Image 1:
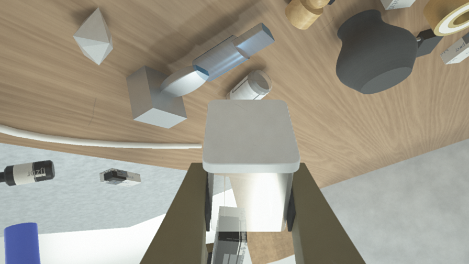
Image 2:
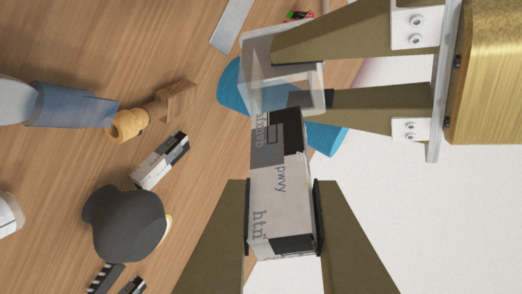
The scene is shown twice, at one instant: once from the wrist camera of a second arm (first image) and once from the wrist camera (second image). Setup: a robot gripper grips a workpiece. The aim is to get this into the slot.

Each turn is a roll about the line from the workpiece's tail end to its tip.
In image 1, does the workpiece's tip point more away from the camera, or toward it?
Toward
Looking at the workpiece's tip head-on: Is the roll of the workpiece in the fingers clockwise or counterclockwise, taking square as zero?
Clockwise
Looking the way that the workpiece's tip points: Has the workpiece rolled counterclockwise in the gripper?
Yes
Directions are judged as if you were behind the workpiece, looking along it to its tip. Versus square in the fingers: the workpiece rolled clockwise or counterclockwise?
Counterclockwise
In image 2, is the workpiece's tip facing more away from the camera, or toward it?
Away
